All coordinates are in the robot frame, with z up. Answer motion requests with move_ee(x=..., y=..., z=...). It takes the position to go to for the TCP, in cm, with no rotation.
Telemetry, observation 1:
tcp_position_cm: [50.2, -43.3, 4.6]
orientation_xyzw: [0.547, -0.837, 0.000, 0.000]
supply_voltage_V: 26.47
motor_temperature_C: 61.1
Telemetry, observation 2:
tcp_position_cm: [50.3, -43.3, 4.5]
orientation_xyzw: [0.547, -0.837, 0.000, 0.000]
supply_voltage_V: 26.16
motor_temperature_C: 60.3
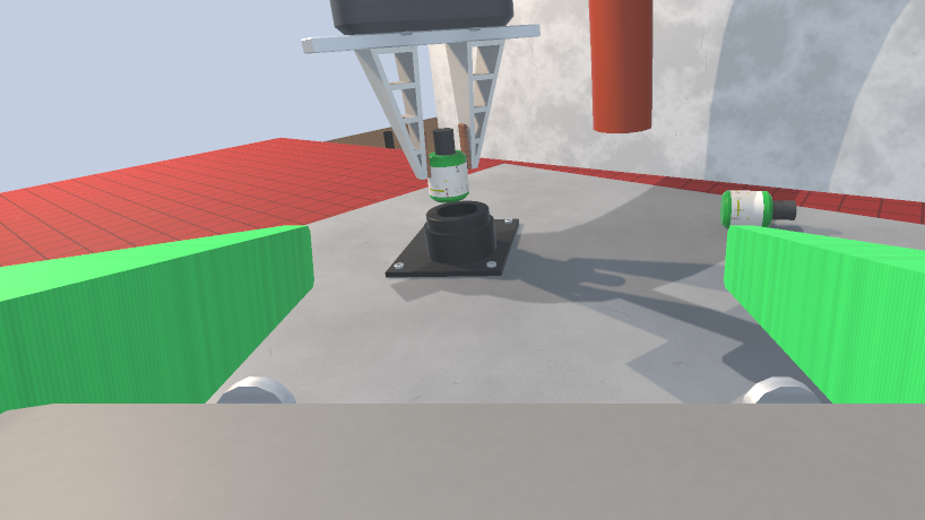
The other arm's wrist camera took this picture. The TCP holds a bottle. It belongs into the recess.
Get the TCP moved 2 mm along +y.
move_ee(x=50.3, y=-43.1, z=4.5)
